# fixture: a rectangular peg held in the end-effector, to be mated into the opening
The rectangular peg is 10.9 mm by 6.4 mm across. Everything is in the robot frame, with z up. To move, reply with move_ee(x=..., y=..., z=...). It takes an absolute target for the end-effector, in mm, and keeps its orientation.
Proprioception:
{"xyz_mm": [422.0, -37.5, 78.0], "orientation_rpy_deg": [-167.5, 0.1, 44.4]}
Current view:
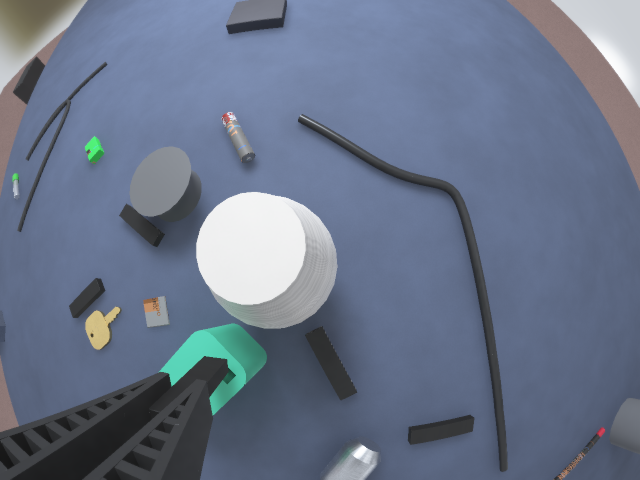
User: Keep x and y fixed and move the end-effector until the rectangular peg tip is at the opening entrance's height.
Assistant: move_ee(x=422.0, y=-37.5, z=73.5)
